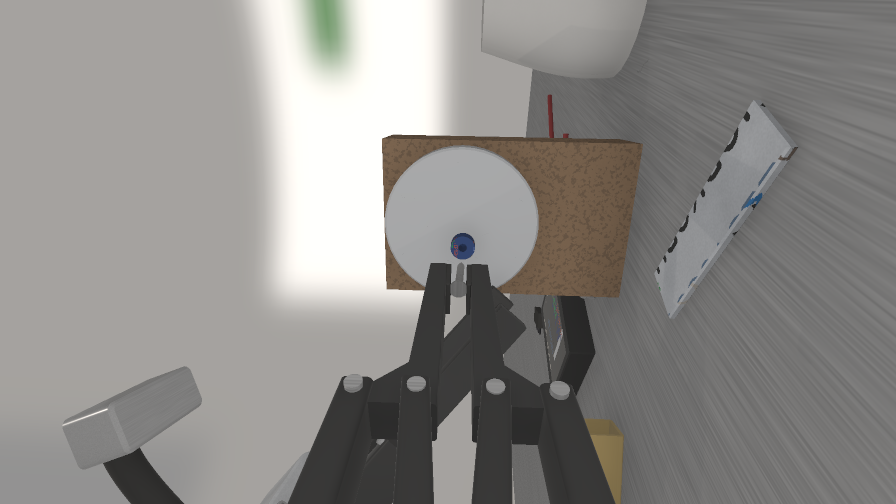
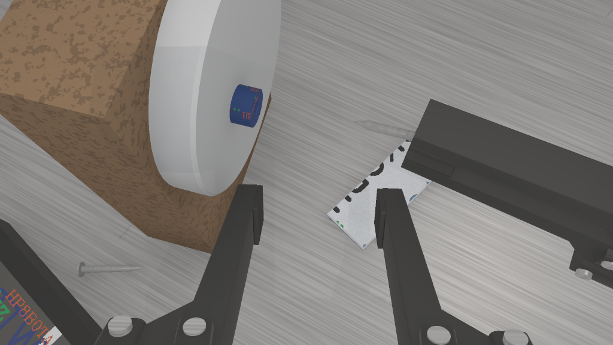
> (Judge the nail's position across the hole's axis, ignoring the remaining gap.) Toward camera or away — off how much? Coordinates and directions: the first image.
3.1 mm toward the camera.
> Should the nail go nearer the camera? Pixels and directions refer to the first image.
No
